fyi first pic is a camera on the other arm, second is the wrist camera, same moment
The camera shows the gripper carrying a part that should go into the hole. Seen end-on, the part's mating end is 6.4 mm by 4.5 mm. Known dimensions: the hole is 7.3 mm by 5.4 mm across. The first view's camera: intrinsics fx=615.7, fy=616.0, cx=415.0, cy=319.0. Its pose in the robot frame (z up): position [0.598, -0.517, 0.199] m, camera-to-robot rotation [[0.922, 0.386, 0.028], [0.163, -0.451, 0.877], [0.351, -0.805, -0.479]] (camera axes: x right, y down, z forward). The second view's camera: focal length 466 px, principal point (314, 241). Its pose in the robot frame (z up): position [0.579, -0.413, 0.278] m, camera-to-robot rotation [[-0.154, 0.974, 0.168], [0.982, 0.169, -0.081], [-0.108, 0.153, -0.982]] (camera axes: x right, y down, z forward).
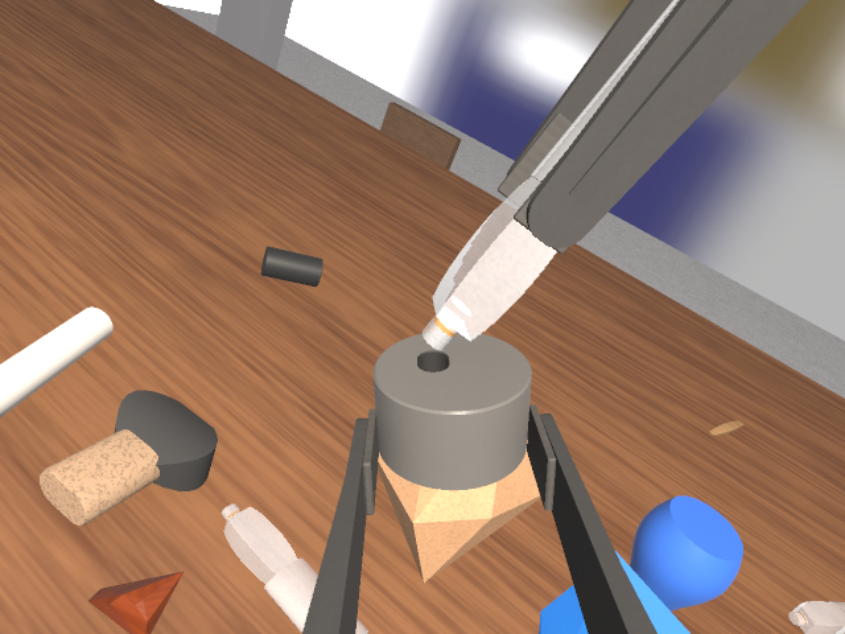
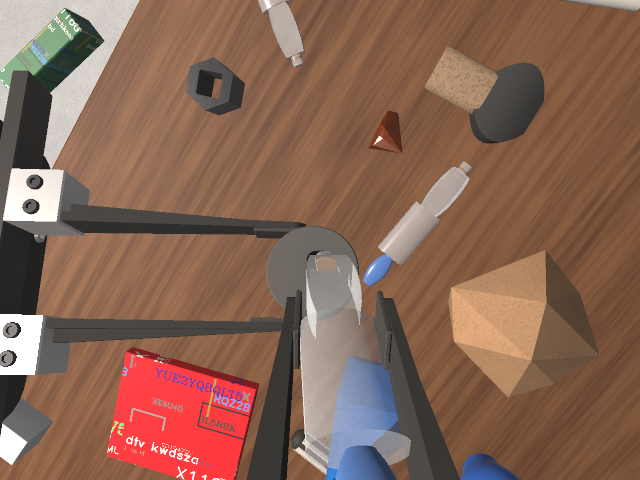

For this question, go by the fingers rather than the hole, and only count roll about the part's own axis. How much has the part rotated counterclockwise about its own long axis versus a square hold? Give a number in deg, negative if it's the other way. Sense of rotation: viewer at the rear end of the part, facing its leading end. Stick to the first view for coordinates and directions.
-1

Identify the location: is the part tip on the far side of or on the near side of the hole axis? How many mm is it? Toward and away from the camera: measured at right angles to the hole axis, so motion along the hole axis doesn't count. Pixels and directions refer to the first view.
2.0 mm to the far side

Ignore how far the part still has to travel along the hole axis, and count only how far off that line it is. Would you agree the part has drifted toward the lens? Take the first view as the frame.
No

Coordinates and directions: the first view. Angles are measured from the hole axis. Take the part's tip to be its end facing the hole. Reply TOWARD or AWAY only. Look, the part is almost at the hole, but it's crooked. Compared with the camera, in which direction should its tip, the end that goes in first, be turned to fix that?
AWAY

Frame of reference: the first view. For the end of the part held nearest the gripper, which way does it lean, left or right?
right

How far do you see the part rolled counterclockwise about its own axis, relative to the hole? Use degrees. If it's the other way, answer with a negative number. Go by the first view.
0
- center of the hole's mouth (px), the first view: (433, 361)
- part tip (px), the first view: (431, 341)
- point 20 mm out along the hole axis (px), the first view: (431, 257)
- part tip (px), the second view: (325, 257)
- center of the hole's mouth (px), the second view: (319, 259)
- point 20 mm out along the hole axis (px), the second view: (317, 245)
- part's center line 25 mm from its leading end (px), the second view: (334, 305)
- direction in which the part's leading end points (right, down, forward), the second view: [-0.06, -0.44, 0.90]
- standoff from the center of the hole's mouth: 3.0 mm
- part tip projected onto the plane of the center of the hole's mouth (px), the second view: (326, 259)
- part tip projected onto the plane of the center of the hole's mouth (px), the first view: (432, 355)

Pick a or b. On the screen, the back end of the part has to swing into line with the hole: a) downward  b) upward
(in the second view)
b

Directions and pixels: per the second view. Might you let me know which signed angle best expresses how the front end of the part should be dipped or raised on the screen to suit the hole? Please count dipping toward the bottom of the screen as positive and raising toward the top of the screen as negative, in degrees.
+39°
